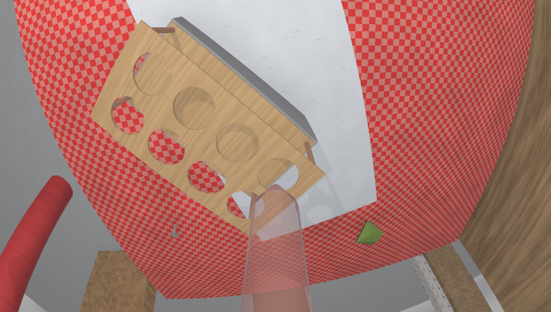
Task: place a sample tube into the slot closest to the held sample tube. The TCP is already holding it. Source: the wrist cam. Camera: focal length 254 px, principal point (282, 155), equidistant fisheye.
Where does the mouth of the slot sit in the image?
(278, 176)
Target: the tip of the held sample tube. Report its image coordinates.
(275, 188)
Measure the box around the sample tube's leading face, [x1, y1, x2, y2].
[270, 184, 280, 192]
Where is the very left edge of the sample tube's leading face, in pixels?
(270, 188)
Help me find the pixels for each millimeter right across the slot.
1.3
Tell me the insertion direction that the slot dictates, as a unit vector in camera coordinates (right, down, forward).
[-0.03, -0.45, 0.89]
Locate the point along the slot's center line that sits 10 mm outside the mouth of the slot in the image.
(278, 183)
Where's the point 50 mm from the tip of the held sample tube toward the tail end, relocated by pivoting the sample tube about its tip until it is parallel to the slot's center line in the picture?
(275, 240)
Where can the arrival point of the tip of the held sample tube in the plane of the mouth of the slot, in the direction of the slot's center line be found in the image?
(275, 175)
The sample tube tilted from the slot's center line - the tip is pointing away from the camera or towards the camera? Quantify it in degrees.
Away, 3°
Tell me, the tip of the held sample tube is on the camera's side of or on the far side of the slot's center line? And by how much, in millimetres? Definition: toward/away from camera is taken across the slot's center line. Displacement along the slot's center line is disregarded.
Camera's side, 1 mm
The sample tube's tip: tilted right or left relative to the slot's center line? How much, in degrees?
0°
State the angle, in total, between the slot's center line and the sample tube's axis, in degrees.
3°
